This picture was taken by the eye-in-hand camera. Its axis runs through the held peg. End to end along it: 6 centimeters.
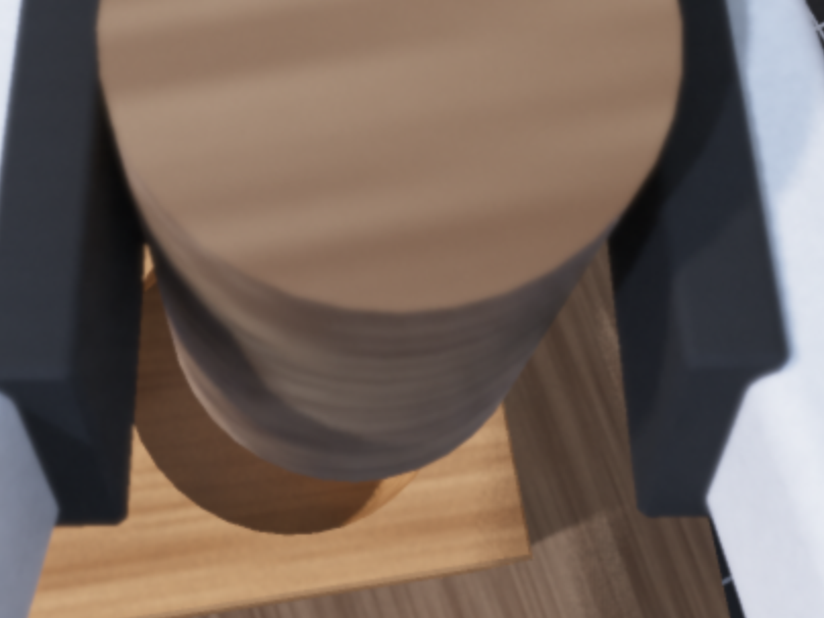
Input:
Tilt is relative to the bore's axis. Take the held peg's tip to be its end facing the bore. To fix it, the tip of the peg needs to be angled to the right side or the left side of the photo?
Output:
It needs to be angled to the left side.
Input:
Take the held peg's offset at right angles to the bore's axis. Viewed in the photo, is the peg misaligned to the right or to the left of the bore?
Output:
Left
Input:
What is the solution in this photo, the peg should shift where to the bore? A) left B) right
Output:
B
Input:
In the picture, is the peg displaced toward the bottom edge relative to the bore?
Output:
Yes
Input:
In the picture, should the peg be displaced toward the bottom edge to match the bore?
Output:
No
